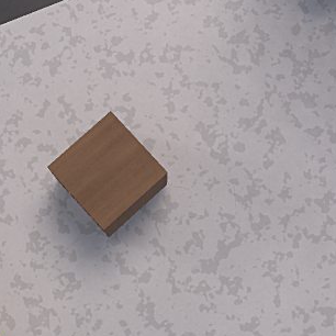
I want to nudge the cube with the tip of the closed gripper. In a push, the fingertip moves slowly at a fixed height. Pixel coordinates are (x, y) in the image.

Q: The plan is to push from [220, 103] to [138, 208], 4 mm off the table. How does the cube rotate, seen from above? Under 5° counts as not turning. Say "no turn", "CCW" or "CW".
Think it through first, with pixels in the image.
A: In the image, it goes mostly down.
The center of mass is at [109, 176]. Projected to the push's height, it's at [111, 180].
The push's line passes right of the center of mass.
Pushing down, right of the center of mass, turns it clockwise.
Answer: CW
